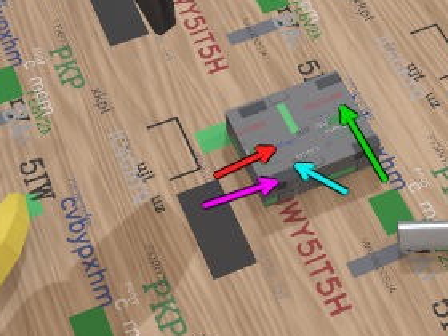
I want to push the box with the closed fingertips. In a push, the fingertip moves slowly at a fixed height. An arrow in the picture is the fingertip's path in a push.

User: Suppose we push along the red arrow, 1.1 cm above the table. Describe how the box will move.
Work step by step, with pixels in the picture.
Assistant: The push goes from (216, 175) to (272, 149).
In the picture, it goes mostly right.
The center of mass is at (301, 136).
The push's line passes through the center of mass.
Pushing right, through the center of mass, slides it with almost no turn.
Answer: It slides along with almost no turn.
